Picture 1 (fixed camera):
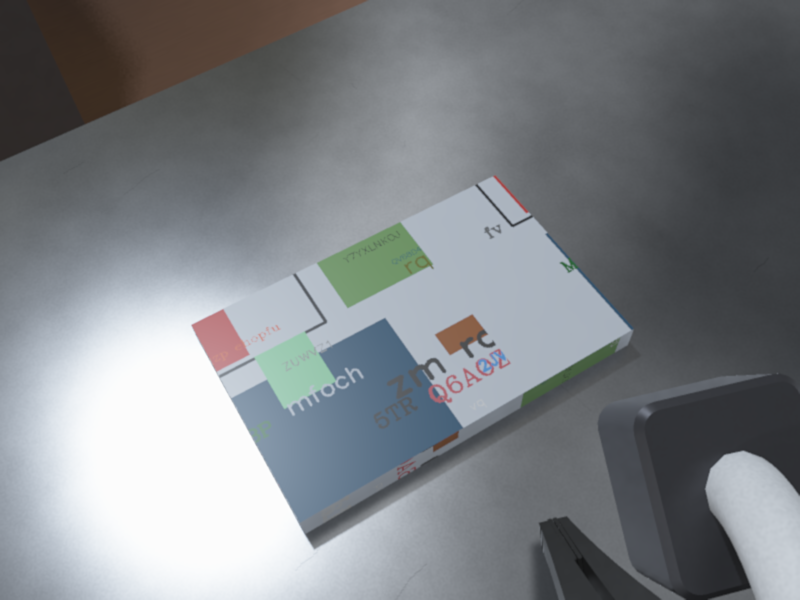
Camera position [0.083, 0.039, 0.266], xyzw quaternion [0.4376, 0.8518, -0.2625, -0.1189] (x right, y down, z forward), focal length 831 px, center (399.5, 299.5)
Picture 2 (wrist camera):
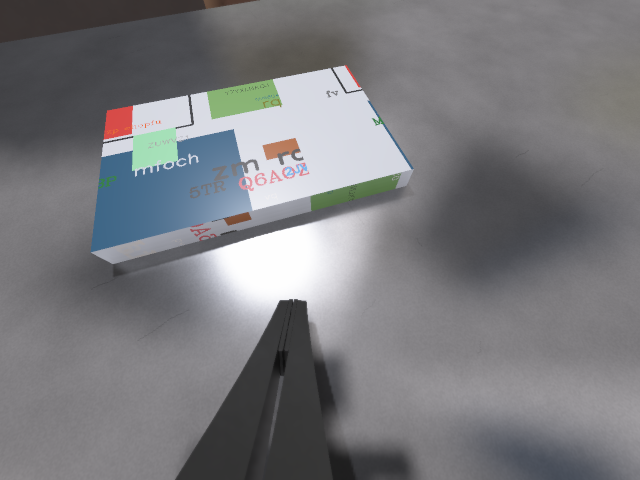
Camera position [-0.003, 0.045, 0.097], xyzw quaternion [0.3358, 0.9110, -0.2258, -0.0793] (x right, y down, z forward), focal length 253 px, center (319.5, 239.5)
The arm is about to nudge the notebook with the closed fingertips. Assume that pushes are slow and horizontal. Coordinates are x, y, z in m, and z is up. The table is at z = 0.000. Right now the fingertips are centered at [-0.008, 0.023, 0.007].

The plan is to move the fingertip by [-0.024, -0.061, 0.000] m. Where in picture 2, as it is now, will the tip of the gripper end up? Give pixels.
[255, 173]

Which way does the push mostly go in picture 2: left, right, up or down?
up

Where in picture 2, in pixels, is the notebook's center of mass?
[250, 146]

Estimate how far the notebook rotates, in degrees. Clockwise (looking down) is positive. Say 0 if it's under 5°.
0
